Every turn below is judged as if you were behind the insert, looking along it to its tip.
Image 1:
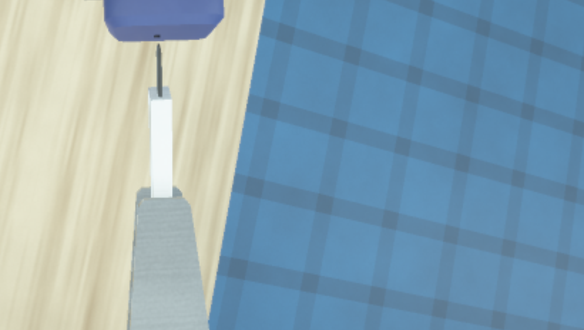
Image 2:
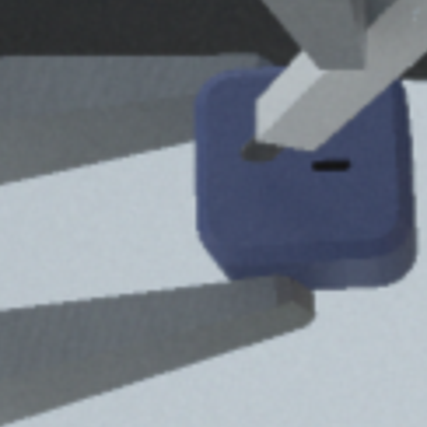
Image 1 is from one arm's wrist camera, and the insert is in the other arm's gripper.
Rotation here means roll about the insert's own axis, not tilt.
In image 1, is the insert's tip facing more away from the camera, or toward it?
toward
